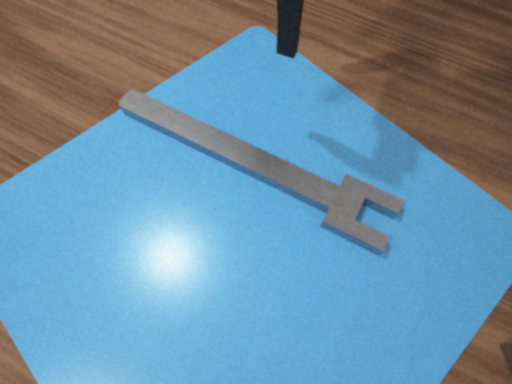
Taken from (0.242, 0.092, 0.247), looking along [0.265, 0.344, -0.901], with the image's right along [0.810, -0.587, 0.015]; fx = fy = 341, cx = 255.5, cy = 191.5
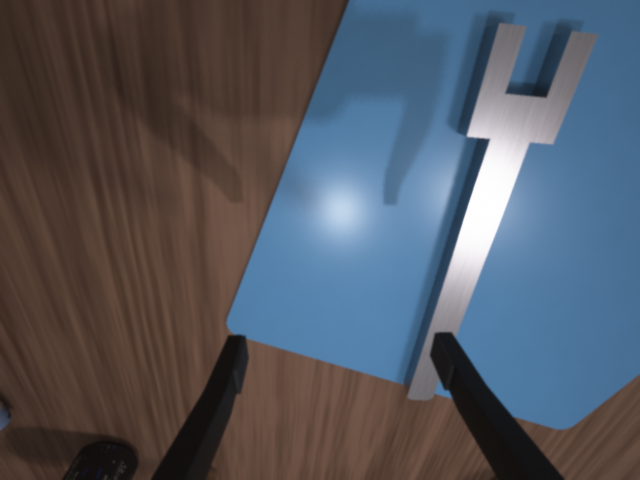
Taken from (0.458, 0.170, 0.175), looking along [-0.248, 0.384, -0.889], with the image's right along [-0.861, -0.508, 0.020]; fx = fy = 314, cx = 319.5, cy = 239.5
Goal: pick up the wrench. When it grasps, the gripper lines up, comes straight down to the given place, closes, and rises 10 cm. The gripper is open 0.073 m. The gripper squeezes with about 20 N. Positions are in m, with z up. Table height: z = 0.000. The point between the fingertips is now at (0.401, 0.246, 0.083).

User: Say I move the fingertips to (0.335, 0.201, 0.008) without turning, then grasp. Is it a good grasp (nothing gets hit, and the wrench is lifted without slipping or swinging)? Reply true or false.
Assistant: true

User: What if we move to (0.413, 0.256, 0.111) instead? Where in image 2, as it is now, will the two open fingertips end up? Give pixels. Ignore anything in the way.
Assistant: (184, 419) and (412, 415)

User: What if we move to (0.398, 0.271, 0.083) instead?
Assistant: (230, 386) and (400, 384)

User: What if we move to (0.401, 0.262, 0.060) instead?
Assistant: (242, 331) and (394, 329)
